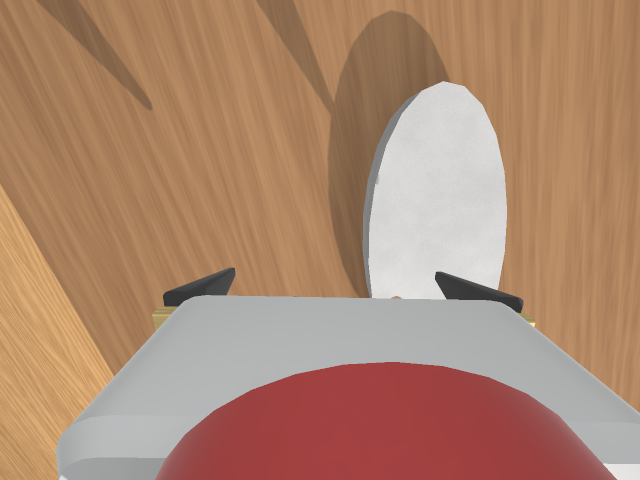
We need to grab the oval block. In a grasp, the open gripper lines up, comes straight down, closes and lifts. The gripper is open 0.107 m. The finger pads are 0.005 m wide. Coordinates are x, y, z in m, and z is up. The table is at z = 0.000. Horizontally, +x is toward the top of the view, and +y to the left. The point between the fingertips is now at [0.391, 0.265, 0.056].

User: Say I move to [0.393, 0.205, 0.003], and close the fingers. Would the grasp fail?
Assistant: No

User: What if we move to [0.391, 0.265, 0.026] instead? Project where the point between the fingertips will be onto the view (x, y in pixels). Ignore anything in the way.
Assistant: [332, 253]

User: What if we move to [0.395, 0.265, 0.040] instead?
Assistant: [334, 256]
